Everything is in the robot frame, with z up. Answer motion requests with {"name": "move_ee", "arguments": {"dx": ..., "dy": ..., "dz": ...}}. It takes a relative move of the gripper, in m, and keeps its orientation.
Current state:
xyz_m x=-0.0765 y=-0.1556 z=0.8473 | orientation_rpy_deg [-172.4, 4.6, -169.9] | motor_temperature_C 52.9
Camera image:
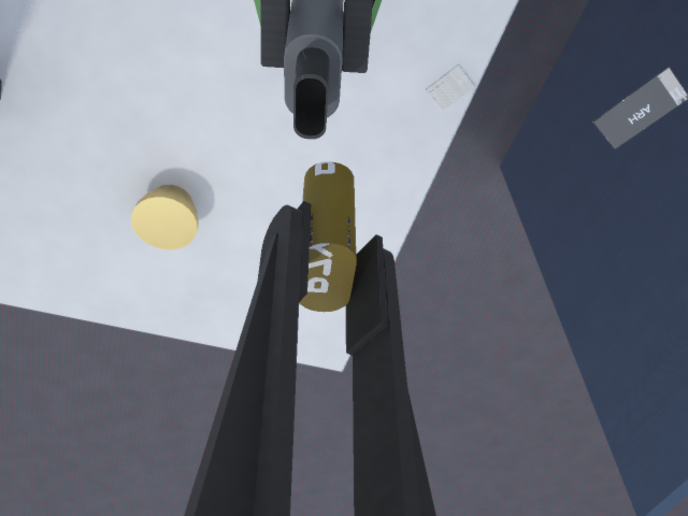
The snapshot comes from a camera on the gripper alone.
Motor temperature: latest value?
52.9 C
